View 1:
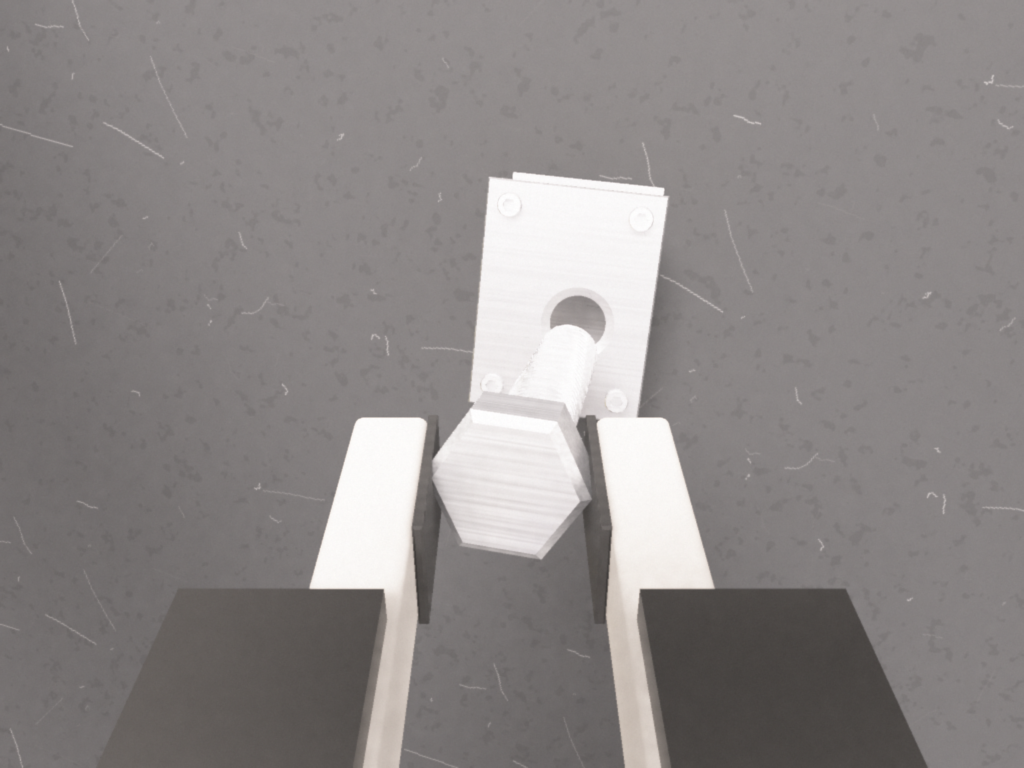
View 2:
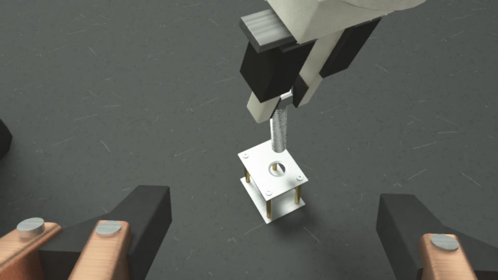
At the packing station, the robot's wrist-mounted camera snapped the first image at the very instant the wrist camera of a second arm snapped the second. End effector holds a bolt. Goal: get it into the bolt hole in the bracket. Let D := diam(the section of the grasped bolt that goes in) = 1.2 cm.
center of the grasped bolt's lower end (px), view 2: (278, 147)
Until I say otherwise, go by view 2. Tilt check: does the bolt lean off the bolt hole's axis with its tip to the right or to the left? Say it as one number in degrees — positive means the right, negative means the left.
0.9
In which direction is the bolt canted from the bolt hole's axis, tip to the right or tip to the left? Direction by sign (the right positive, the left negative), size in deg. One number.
0.9
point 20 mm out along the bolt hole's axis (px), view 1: (571, 341)
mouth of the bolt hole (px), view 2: (278, 168)
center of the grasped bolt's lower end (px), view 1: (568, 353)
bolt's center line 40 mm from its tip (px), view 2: (278, 116)
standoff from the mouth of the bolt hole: 31.2 mm
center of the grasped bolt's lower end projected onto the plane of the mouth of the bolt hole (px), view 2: (278, 168)
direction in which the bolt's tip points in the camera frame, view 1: [0.17, -0.27, 0.95]
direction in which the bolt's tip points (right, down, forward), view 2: [0.07, 0.57, 0.82]
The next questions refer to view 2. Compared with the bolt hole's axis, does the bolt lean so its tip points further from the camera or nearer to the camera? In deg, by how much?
further, 2.5°
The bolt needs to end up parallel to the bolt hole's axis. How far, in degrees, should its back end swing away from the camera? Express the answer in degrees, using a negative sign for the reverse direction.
2.5
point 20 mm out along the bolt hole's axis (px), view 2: (278, 155)
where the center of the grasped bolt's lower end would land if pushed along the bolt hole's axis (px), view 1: (578, 324)
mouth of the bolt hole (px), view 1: (577, 323)
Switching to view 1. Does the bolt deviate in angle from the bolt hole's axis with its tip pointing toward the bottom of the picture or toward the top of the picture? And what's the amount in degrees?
up, 1.4°
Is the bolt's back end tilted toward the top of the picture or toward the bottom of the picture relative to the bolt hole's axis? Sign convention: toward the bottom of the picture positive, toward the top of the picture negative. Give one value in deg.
1.4
